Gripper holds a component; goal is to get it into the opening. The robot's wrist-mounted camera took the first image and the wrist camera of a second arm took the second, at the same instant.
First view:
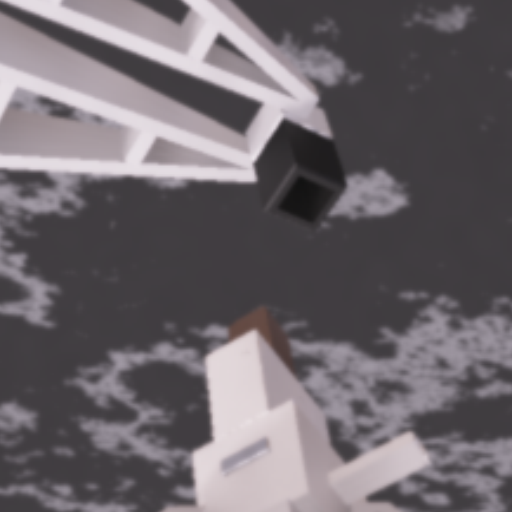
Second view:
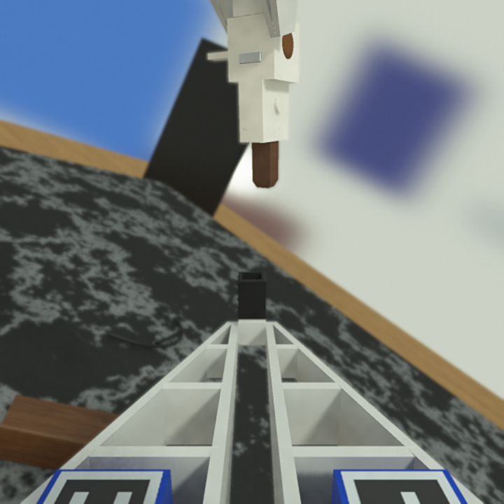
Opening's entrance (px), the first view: (306, 199)
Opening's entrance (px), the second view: (252, 275)

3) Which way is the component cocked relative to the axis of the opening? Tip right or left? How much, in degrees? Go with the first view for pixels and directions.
Right, 1.2°
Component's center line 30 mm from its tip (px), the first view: (282, 488)
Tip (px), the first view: (256, 323)
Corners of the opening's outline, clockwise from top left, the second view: (242, 272), (261, 272), (261, 279), (242, 279)
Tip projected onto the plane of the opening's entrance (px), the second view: (264, 287)
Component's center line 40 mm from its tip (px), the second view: (264, 25)

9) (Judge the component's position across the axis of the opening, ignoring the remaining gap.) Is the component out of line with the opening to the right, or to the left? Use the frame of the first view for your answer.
left

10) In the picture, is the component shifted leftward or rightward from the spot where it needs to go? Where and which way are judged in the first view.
It's shifted leftward.

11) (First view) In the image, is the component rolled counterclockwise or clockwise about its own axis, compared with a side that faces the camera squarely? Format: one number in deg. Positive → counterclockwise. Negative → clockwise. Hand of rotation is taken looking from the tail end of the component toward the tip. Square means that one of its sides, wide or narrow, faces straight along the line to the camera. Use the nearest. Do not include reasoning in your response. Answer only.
24.7

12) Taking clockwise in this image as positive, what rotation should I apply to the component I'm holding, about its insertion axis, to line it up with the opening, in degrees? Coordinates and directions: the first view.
-28.0°

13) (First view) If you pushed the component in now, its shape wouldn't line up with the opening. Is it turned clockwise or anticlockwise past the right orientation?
It's turned clockwise past it.
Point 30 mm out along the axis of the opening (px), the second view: (252, 183)
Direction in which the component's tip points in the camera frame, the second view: [0.02, 0.94, 0.33]
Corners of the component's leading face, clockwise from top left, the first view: (236, 320), (261, 306), (276, 326), (252, 339)
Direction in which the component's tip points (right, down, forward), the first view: [-0.10, -0.58, 0.81]
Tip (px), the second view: (265, 187)

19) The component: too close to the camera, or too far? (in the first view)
Too close

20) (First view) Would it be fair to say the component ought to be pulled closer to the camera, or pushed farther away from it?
pushed
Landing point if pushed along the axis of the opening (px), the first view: (231, 193)

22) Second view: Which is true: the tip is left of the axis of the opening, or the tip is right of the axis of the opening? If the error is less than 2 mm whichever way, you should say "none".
Right

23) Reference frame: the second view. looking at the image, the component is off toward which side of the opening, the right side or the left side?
the right side

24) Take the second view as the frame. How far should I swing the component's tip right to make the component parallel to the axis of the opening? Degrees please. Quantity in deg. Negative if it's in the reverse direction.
-0.9

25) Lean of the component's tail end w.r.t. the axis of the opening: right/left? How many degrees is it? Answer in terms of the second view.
Left, 0.9°
